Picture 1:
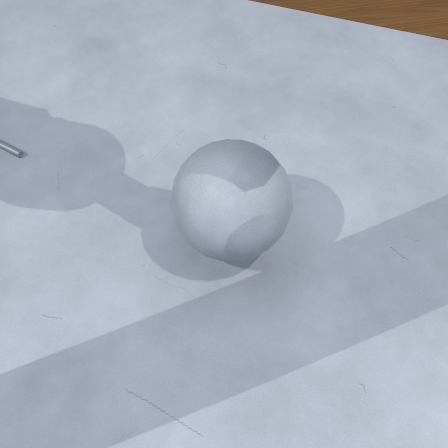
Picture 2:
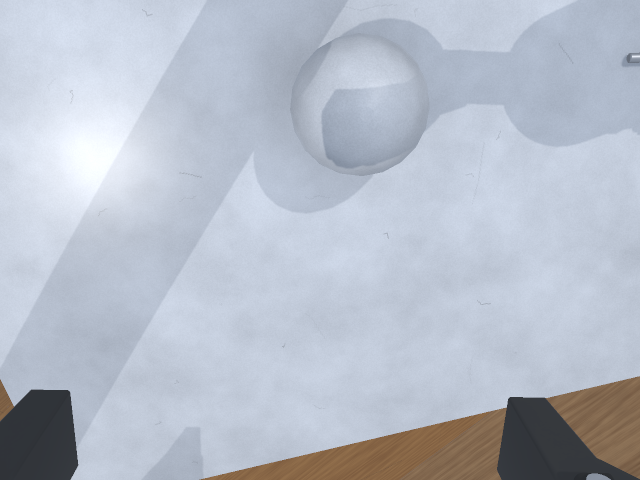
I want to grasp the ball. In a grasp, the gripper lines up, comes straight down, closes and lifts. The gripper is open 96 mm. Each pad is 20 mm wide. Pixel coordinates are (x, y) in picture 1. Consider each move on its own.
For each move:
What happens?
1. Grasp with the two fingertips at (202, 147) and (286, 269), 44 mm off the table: It's held firmly, and lifts cleanly.
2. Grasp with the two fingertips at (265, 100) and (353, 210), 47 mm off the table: The fingers miss it, and close on air.
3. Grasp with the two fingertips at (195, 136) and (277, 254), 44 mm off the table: It's held firmly, and lifts cleanly.
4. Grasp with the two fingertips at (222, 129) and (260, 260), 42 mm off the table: It's held firmly, and lifts cleanly.
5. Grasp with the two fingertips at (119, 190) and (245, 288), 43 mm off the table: A finger catches its edge, and pushes it aside.
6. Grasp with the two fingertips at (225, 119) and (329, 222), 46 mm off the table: It slips out of the fingers as they lift.
